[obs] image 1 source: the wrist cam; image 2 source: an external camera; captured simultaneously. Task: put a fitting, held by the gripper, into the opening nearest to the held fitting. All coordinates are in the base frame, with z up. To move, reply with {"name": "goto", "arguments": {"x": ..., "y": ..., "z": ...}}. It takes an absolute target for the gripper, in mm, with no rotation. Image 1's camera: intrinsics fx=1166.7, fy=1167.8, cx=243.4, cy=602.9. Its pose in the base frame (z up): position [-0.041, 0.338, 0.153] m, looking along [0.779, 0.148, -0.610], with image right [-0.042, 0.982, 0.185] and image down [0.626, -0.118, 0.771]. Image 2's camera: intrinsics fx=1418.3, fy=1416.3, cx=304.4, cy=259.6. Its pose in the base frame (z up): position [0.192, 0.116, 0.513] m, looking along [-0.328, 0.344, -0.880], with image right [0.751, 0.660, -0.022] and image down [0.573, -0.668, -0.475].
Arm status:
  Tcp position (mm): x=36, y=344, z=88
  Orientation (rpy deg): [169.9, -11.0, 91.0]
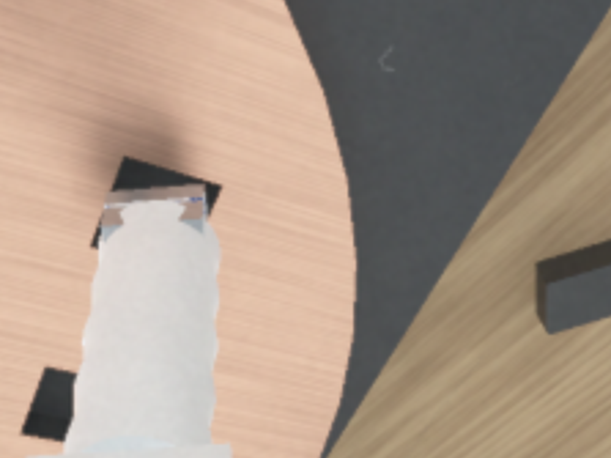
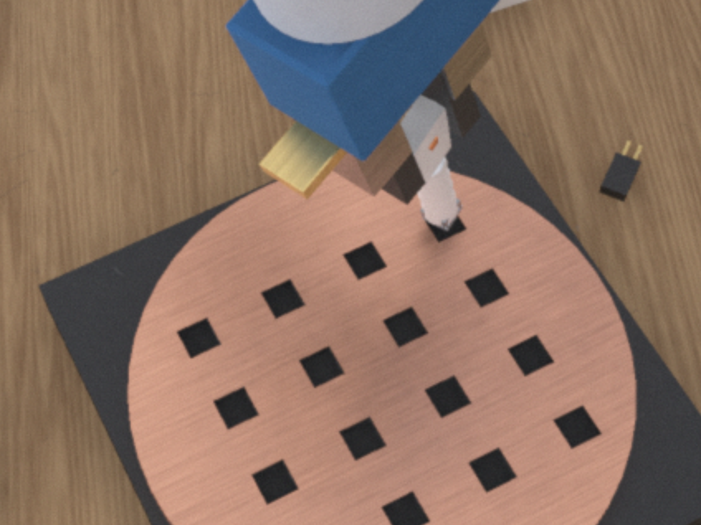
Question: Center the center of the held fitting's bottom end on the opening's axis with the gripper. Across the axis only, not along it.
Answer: {"name": "goto", "arguments": {"x": 38, "y": 344, "z": 88}}
